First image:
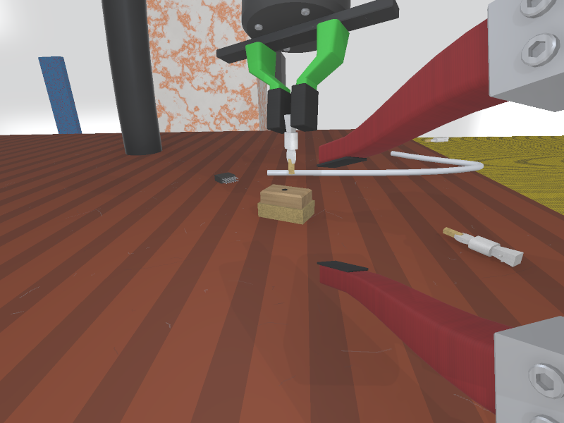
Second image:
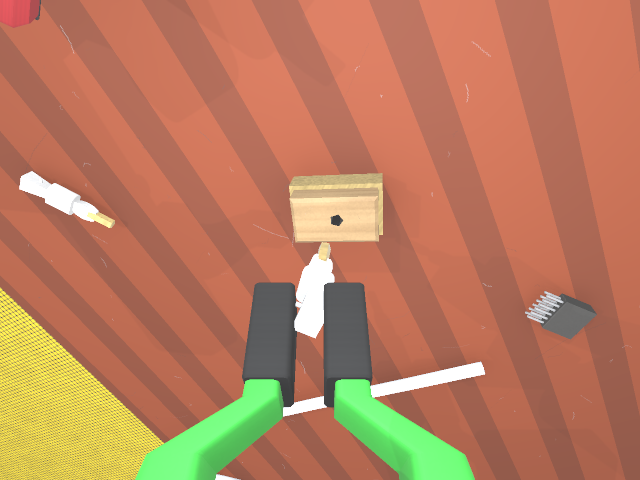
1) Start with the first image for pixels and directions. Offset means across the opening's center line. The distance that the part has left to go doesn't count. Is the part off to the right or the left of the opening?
It's off to the right.

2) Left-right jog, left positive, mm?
4.9 mm

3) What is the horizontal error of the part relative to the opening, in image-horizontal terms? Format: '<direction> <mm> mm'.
right 4.9 mm

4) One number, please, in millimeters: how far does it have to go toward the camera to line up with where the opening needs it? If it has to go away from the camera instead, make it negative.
+2.8 mm

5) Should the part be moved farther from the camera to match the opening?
No
